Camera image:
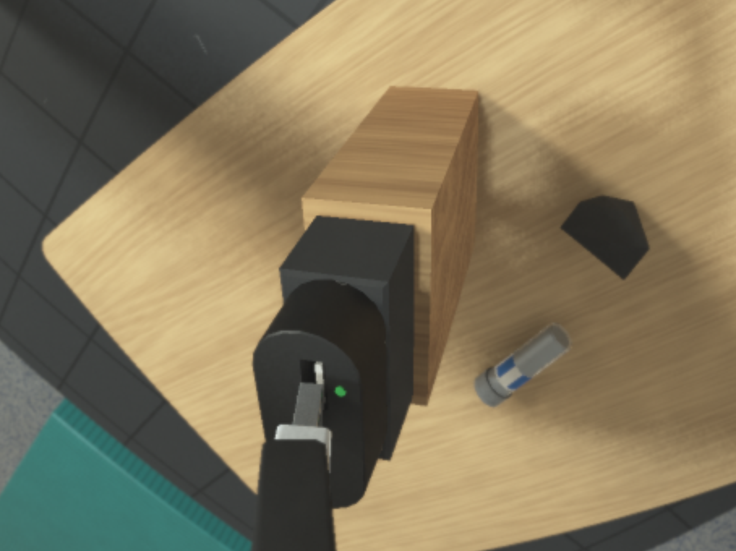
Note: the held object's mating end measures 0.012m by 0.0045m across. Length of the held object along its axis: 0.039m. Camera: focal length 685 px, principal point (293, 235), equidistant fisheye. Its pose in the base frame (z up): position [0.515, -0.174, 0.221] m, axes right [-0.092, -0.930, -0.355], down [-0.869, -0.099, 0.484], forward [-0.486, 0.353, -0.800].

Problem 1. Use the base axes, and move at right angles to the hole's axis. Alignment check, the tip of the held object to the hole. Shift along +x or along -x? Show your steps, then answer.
Move right ≈ -1.2 mm, along [-0.40, -0.92, 0.00]
Move to the far side ≈ -4.5 mm, along [-0.92, 0.40, 0.00]
x: -1.2 × -0.4 + -4.5 × -0.92 = 4.6 mm
=> +x
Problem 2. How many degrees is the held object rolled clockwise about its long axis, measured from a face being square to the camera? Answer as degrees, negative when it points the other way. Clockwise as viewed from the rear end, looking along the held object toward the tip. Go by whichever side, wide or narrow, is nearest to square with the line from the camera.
-6
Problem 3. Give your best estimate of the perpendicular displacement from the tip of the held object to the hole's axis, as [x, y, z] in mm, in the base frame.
[4.6, -0.7, 0.0]
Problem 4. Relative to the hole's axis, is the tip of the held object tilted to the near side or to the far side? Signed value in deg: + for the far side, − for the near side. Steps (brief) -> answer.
Tip at (311, 404)
10 mm back along its center line: (305, 443)
If it were straight, that would be at (293, 440)
The difference has a component of 2.4 px to the near side
At about 3.37 px/mm, that's 2.4 / 3.37 = 0.7 mm
Its rear end leans asin(0.7 / 10) = 4° that way, so its tip points to the far side
=> 4
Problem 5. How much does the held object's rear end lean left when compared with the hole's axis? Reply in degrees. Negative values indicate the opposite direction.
-13
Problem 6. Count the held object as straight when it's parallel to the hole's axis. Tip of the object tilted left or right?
Left
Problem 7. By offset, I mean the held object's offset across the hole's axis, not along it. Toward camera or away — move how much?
4.5 mm toward the camera.
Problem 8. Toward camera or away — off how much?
4.5 mm away from the camera.
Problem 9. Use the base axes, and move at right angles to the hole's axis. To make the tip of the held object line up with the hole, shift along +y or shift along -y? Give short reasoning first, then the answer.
Move right ≈ -1.2 mm, along [-0.40, -0.92, 0.00]
Move to the far side ≈ -4.5 mm, along [-0.92, 0.40, 0.00]
y: -1.2 × -0.92 + -4.5 × 0.4 = -0.7 mm
=> -y
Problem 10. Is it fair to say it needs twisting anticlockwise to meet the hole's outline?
Yes
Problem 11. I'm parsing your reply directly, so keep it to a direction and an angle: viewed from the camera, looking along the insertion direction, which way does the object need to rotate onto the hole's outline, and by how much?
counterclockwise 5°
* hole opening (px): (314, 385)
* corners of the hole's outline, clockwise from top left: (299, 358), (324, 363), (328, 411), (304, 407)
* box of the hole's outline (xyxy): [299, 358, 328, 411]
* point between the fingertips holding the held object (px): (293, 481)
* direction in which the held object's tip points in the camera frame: [0.13, -0.51, 0.85]
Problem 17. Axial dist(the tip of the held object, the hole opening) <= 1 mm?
yes
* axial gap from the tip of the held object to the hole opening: 0.6 mm
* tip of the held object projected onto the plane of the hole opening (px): (312, 402)
